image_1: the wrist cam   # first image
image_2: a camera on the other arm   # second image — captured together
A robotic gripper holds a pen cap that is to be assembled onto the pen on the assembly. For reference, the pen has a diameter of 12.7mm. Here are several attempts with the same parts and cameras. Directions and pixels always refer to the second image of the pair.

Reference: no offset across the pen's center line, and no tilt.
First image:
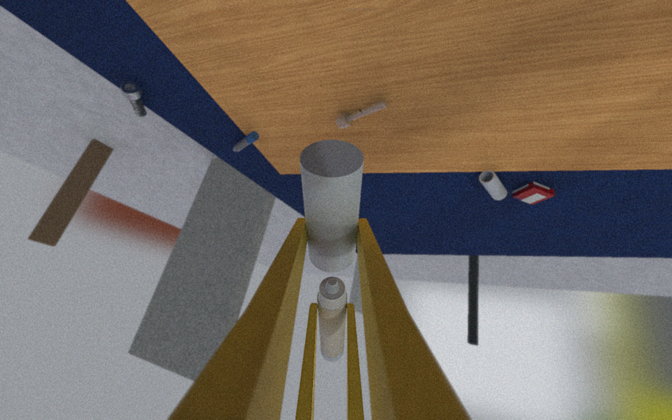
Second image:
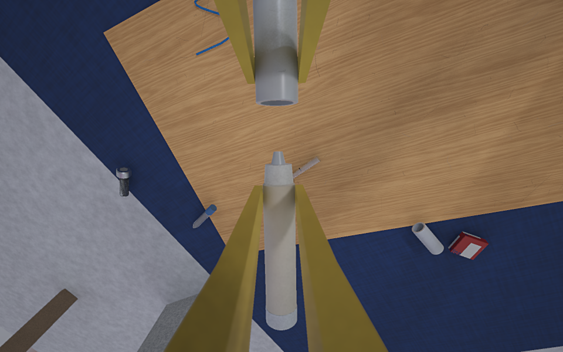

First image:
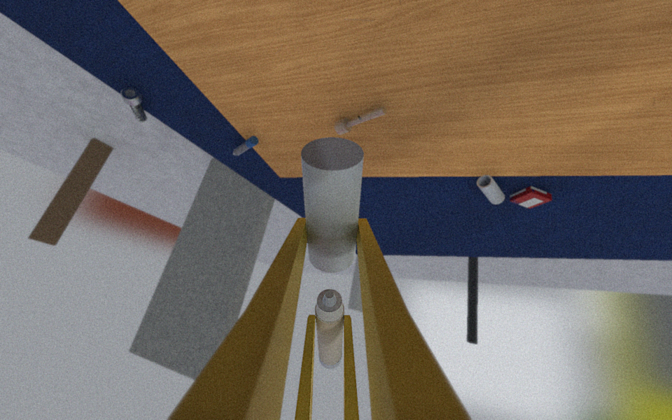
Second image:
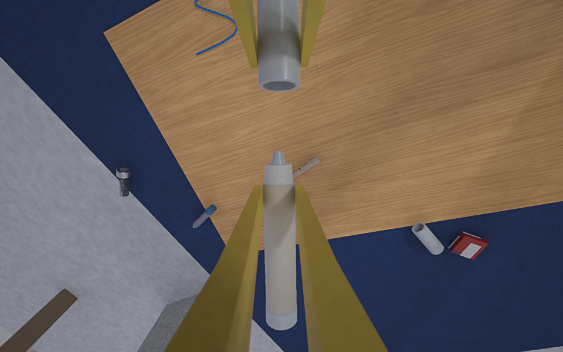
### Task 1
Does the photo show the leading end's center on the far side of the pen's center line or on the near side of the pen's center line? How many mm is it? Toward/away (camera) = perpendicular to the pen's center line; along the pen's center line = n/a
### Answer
Far side, 2 mm

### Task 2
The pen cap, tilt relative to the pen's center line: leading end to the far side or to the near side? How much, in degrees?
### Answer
Near side, 4°
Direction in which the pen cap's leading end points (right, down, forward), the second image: [0.01, 1.00, 0.05]
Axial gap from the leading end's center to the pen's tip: 27 mm

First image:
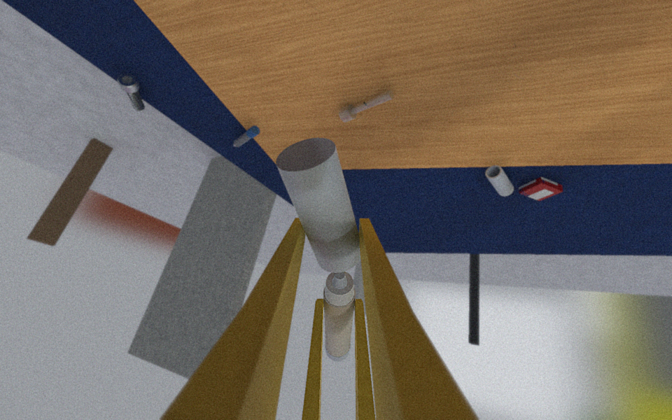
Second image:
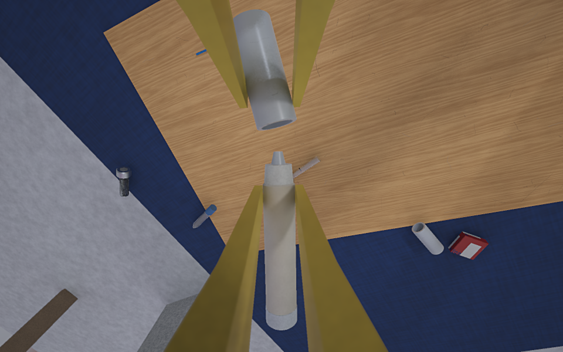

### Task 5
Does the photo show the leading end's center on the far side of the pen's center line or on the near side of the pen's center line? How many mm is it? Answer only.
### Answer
Far side, 2 mm

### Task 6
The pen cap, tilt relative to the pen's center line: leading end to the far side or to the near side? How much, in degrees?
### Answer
Near side, 5°
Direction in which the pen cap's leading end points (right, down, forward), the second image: [0.26, 0.97, 0.04]
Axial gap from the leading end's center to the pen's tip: 11 mm

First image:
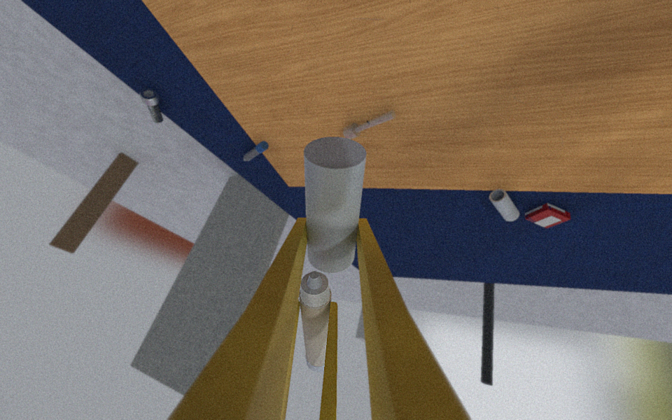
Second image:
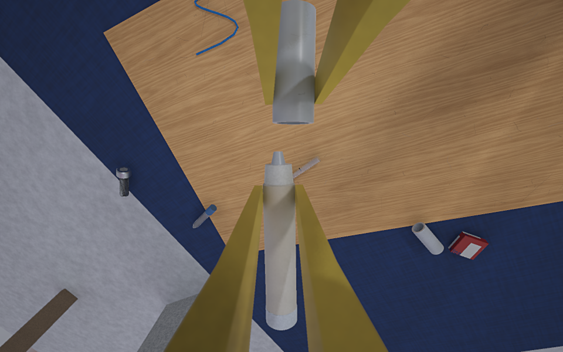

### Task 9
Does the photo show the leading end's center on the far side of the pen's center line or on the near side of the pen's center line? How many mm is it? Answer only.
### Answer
Far side, 1 mm

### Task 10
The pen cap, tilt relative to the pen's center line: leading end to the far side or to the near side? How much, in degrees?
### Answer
0°
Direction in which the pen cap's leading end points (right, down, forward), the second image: [0.00, 0.99, 0.12]
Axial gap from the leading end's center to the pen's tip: 12 mm
